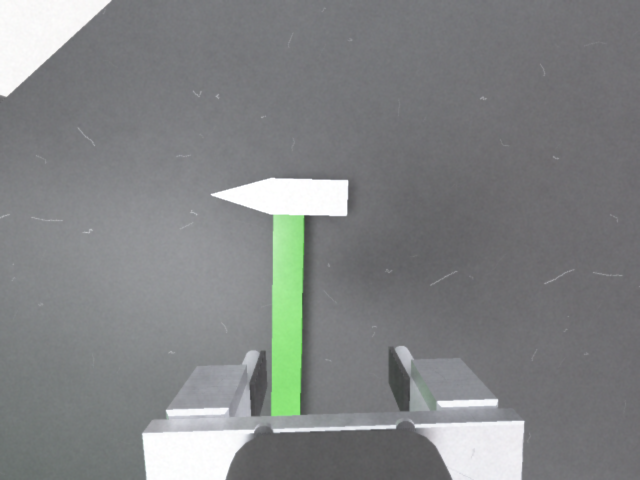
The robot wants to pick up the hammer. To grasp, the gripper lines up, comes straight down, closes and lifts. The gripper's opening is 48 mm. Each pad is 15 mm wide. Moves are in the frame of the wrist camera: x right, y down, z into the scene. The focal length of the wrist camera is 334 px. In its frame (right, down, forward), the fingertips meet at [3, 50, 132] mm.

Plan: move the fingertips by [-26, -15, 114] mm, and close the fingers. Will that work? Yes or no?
Yes

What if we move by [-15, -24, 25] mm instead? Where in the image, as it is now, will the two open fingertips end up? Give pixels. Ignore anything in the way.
[244, 297] and [346, 294]

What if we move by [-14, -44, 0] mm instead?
[231, 255] and [352, 252]
